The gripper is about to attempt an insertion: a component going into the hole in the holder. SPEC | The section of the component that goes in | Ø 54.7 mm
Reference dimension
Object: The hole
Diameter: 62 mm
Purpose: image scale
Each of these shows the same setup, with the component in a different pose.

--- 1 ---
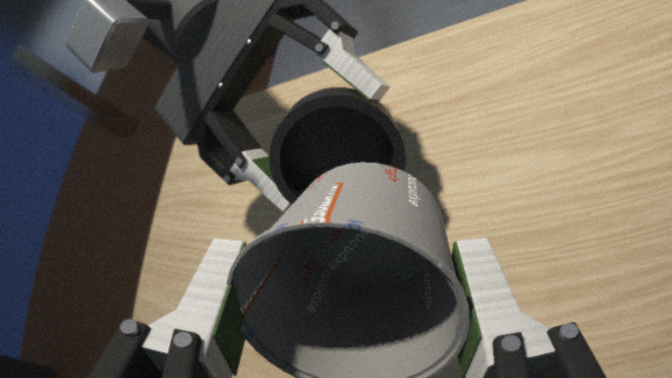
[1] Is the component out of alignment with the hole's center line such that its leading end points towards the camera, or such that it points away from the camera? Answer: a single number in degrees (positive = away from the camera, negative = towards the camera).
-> -1
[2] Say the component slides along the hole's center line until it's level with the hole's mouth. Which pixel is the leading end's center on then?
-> [362, 162]

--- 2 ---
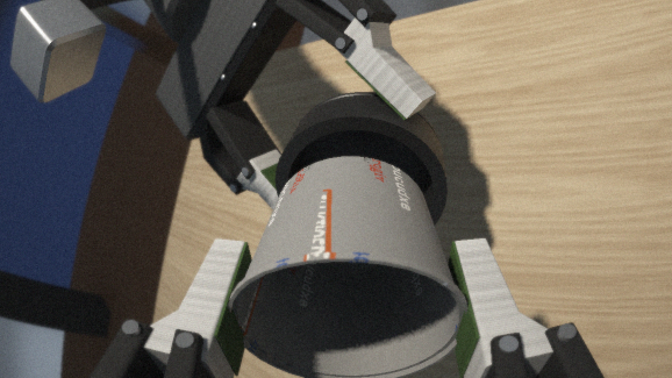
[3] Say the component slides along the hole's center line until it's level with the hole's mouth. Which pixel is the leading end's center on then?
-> [359, 182]

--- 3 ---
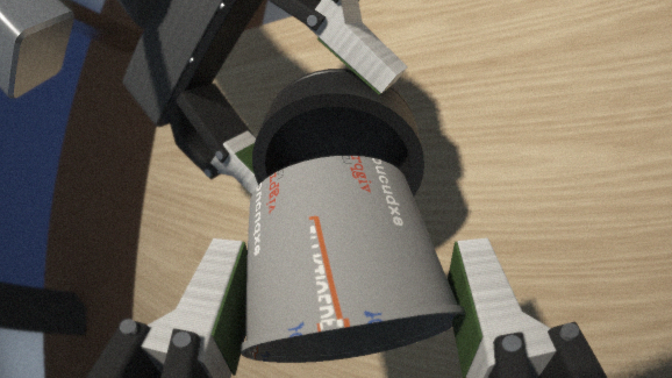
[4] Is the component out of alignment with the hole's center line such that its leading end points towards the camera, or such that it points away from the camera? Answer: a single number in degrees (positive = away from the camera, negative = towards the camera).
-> -18
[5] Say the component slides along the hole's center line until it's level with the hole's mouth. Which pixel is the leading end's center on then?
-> [334, 152]

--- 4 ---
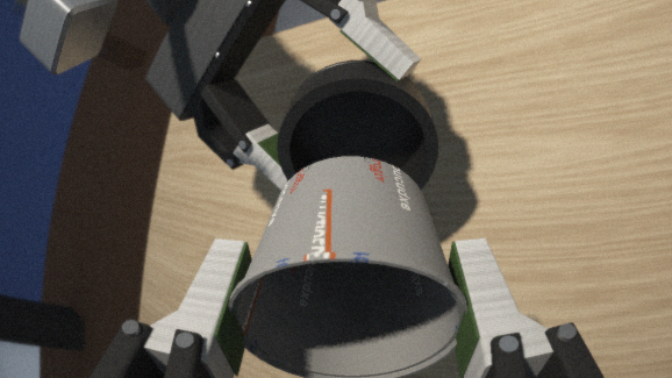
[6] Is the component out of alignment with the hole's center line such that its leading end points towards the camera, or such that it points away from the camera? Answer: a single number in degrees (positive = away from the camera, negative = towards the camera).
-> 0
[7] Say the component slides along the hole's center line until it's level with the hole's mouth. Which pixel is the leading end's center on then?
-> [353, 158]

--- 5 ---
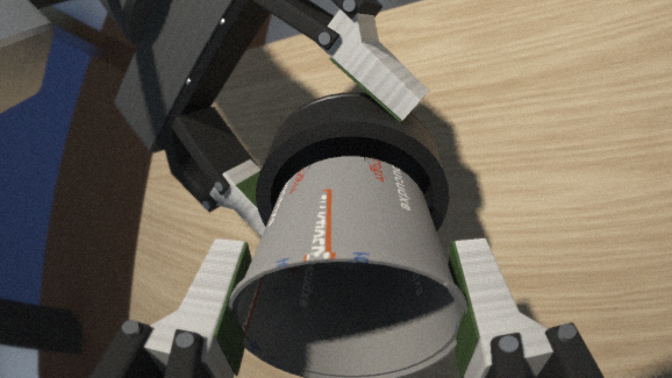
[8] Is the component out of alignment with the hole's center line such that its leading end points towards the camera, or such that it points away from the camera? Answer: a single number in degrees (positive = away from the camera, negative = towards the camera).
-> 0
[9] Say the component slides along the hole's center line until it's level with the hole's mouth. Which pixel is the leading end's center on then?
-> [352, 207]

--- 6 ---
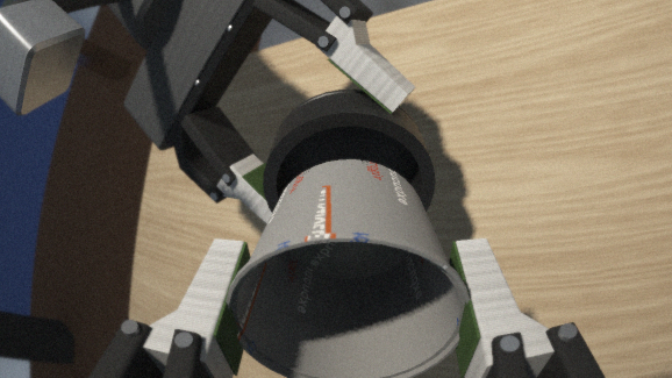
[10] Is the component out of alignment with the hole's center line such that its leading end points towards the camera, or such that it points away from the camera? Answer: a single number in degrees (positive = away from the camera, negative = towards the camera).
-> 6
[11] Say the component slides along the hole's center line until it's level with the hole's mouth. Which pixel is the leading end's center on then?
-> [348, 186]
